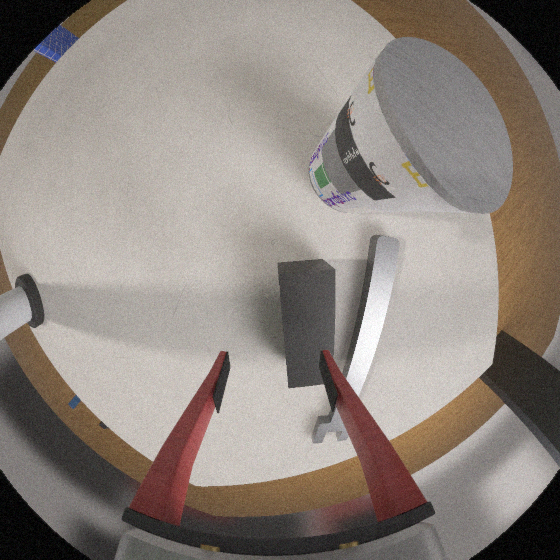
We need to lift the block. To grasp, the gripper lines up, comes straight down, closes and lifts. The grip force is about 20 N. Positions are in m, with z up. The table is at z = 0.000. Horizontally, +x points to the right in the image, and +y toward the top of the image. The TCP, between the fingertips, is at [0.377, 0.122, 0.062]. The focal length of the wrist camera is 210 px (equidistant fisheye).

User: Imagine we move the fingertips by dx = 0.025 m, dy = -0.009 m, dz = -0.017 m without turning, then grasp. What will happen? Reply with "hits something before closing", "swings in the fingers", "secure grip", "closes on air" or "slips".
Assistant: closes on air

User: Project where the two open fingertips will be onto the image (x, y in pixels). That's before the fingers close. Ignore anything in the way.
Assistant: [269, 356] and [346, 352]
